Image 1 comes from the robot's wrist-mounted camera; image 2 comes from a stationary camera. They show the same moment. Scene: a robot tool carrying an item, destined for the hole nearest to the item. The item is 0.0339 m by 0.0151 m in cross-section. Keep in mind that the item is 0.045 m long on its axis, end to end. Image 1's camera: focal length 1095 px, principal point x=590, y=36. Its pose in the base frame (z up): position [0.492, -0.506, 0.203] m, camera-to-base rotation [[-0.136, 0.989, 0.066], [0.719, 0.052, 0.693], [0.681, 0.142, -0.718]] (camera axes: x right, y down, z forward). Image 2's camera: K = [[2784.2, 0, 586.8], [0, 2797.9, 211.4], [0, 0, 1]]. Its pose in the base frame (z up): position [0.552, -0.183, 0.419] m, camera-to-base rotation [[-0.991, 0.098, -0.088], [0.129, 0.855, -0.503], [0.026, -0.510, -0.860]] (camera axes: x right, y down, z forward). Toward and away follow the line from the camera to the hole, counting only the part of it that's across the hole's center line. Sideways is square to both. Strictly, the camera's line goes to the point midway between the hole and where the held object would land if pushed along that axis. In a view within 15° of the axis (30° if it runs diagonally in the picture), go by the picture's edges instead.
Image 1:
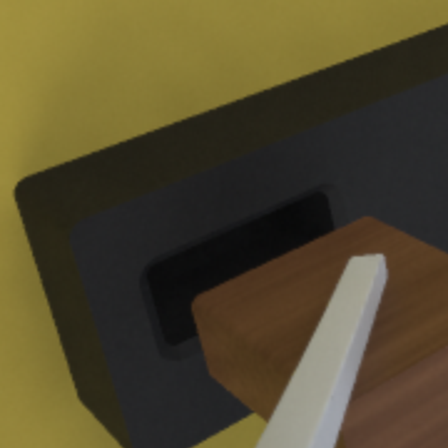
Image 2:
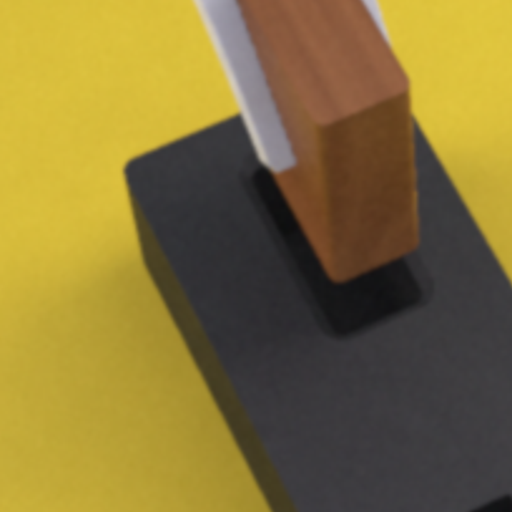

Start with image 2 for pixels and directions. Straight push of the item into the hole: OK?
Yes. It's lined up and straight, so guide it straight in.

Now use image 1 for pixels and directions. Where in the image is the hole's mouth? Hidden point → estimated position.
x=255, y=268

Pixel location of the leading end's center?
x=296, y=293

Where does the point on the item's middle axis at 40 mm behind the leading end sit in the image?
x=434, y=381

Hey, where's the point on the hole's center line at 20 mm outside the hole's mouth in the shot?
x=311, y=304

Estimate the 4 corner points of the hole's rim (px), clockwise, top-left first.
x=148, y=271, x=331, y=190, x=347, y=266, x=172, y=354

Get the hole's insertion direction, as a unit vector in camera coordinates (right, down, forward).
[-0.68, -0.14, 0.72]

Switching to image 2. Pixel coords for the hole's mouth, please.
x=335, y=229

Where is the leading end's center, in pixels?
x=331, y=181

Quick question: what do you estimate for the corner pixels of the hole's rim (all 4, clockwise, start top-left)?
x=245, y=166, x=333, y=129, x=426, y=293, x=336, y=333

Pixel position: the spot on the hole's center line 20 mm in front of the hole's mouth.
x=328, y=164

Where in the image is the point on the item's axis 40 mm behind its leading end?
x=317, y=37

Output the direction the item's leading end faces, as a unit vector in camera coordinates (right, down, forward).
[-0.03, 0.51, 0.86]

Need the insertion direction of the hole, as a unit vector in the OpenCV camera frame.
[-0.03, 0.51, 0.86]

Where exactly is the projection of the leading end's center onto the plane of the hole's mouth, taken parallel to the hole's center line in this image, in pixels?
x=336, y=229

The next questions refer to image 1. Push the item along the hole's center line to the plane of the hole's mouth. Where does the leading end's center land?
x=255, y=267

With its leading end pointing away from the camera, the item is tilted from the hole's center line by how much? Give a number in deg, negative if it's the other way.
0.0
